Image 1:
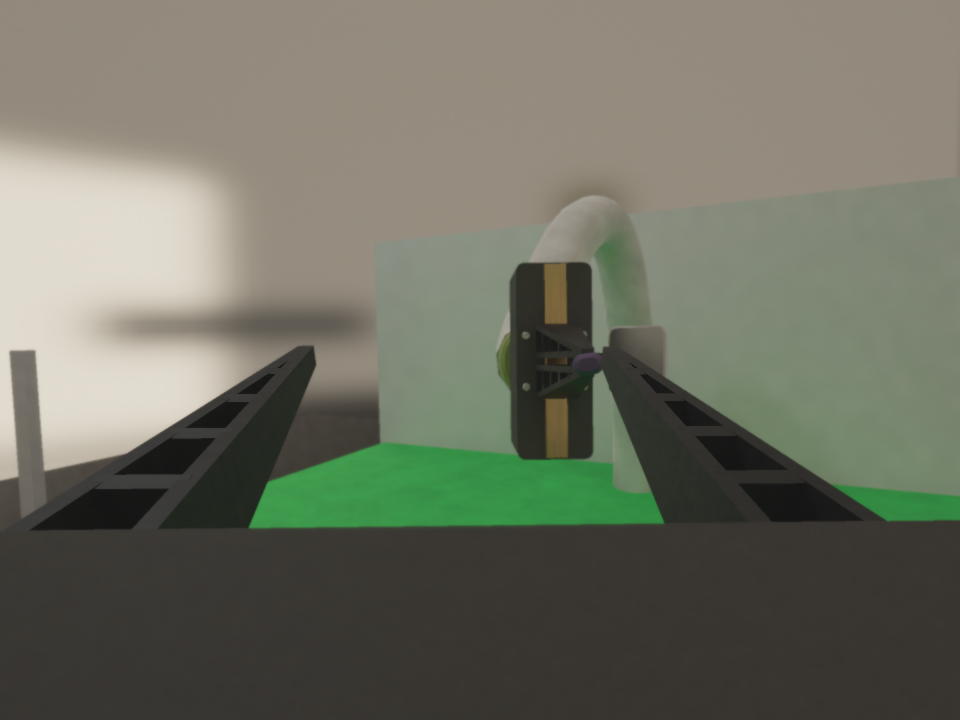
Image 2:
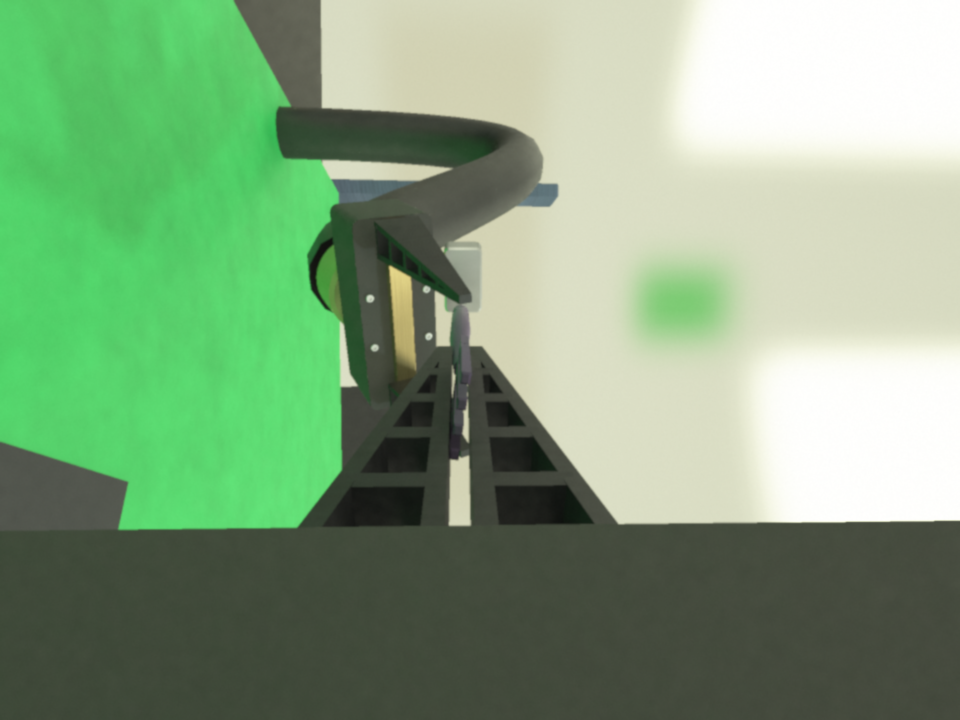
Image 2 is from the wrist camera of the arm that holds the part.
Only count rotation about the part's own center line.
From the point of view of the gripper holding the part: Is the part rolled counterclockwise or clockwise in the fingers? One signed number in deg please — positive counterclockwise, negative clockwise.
-8

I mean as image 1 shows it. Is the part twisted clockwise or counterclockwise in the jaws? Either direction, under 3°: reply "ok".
counterclockwise
